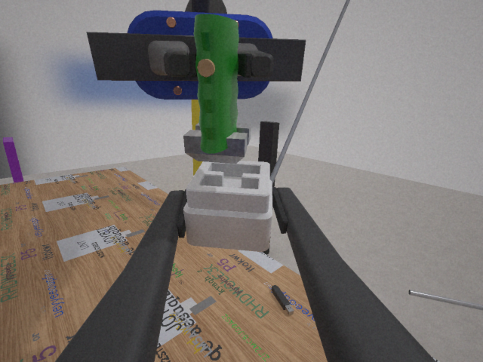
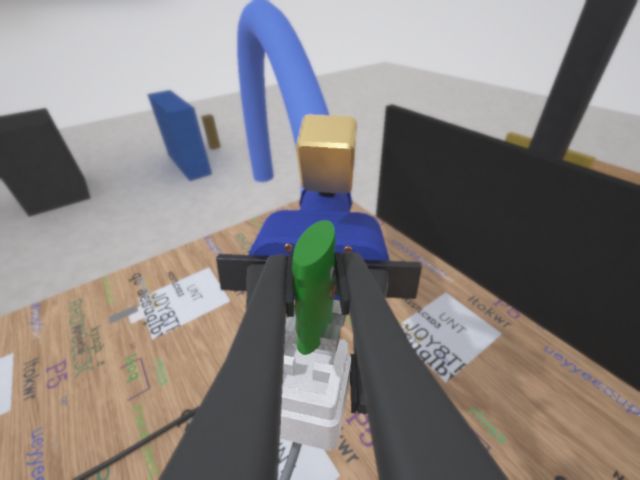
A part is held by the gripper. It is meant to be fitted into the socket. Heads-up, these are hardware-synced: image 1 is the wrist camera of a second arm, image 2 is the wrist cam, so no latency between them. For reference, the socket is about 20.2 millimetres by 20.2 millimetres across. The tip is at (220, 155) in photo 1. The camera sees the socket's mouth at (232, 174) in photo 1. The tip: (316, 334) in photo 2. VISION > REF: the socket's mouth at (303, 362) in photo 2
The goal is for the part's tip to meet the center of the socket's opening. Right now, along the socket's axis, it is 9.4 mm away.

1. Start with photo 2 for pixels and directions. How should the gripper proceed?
Move the part 4.7 mm to the left and 4.3 mm nearer to the camera. Then push it straight in.

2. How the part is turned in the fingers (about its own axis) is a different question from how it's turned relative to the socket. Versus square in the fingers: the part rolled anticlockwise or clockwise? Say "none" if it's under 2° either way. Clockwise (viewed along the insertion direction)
Clockwise
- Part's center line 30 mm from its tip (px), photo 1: (218, 57)
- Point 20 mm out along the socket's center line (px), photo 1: (232, 121)
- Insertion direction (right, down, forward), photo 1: [-0.02, 0.89, 0.46]
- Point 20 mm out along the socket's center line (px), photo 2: (302, 321)
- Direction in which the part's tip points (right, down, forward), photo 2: [0.00, 0.86, 0.51]
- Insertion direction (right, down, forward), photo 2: [0.00, 0.86, 0.51]
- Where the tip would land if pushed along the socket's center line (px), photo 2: (316, 352)
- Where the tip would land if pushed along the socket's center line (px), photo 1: (221, 180)
